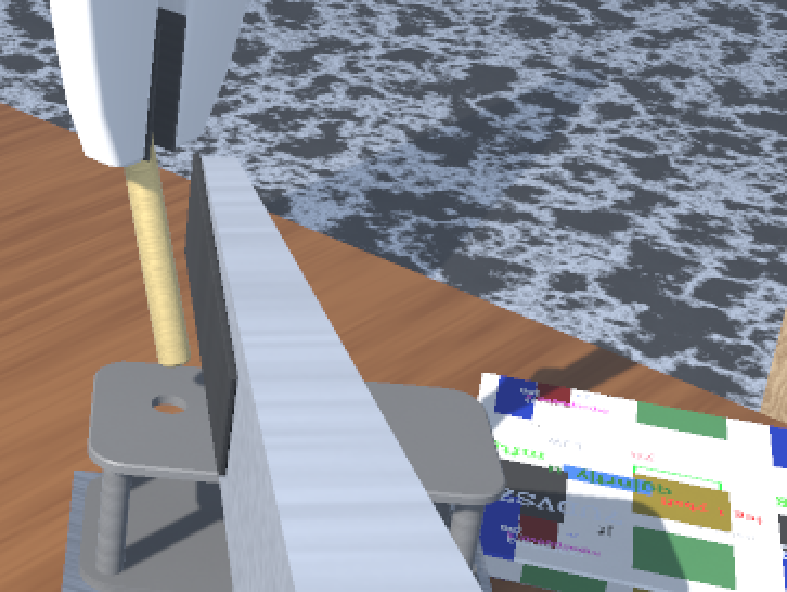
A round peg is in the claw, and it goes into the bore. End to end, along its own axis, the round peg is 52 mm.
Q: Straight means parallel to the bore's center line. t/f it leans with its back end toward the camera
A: false

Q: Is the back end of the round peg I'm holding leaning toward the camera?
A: No.

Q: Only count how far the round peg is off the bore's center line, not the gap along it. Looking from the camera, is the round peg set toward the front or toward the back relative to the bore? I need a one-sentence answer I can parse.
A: It is set toward the back.

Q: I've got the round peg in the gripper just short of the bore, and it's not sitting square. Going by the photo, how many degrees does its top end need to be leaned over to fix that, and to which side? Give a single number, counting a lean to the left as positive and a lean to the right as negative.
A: -15°

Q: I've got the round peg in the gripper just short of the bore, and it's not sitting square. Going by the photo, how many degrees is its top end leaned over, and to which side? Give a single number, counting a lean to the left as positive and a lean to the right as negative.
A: 15°

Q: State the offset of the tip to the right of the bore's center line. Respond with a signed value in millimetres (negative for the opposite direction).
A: 0.4
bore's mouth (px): [169, 404]
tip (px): [175, 362]
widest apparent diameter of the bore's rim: 36 px
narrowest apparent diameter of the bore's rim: 18 px
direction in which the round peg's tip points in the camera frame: [0.19, 0.96, 0.22]
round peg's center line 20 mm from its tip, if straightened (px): [184, 263]
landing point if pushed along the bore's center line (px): [171, 399]
